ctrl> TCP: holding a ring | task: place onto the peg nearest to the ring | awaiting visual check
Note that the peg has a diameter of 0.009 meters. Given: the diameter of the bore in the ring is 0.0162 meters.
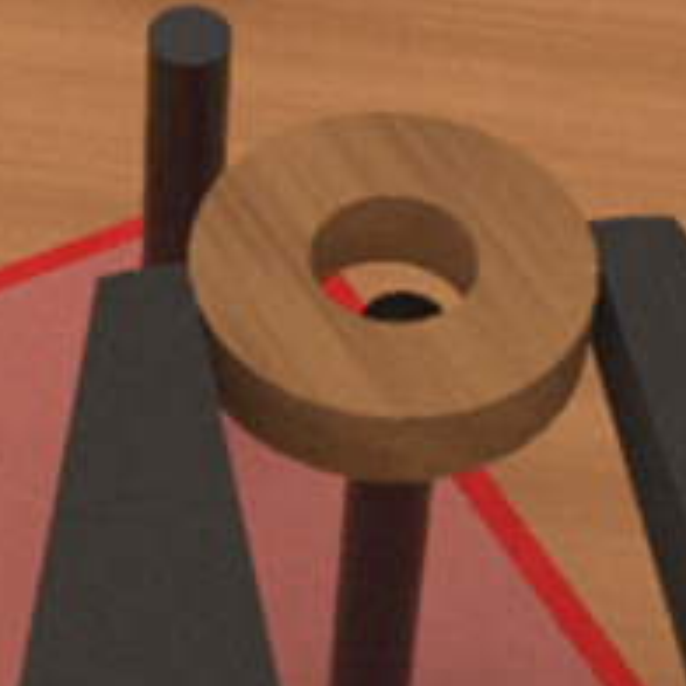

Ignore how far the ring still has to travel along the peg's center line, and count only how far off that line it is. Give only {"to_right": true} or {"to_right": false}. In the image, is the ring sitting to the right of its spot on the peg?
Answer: {"to_right": false}
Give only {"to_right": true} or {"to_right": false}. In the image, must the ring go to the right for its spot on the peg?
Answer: {"to_right": true}
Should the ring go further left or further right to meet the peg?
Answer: right
